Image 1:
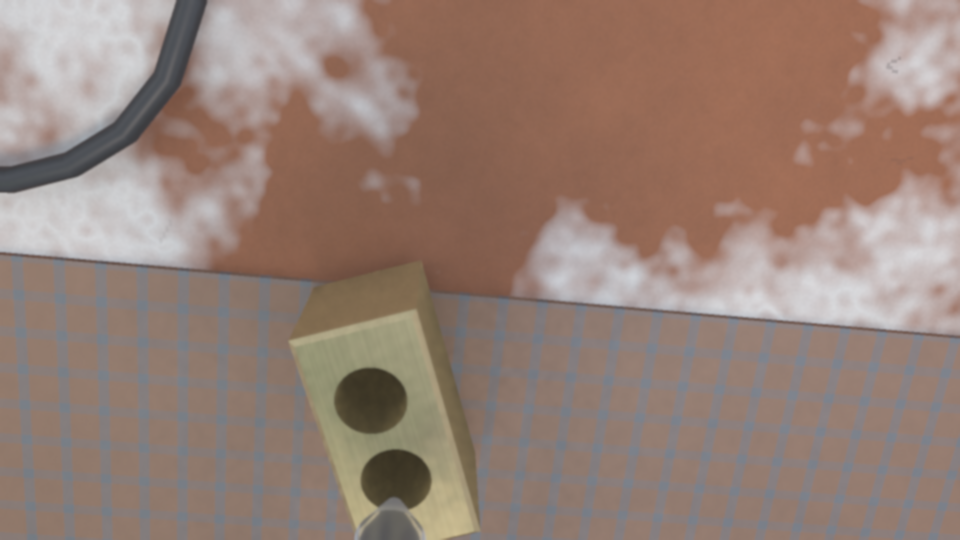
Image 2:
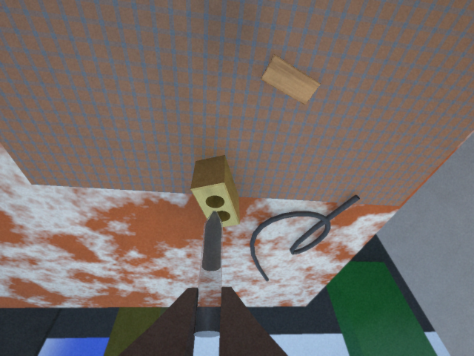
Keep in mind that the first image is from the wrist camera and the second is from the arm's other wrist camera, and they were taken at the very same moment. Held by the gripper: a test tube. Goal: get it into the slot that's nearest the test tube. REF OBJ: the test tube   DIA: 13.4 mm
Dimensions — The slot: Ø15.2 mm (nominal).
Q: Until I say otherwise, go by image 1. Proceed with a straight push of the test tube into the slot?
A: Yes. It's lined up and straight, so slide it straight in.
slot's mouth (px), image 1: (396, 480)
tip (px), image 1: (394, 504)
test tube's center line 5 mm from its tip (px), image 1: (392, 519)
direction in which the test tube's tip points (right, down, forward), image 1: [-0.04, -0.29, 0.95]
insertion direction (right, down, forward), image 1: [-0.04, -0.29, 0.96]
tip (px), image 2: (214, 211)
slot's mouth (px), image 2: (215, 201)
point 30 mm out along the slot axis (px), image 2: (213, 234)
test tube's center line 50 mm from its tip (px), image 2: (210, 278)
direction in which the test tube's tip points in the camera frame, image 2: [-0.04, -0.67, 0.74]
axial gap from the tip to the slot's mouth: 9.6 mm
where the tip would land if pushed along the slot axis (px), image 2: (215, 202)
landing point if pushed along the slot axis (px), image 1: (396, 479)
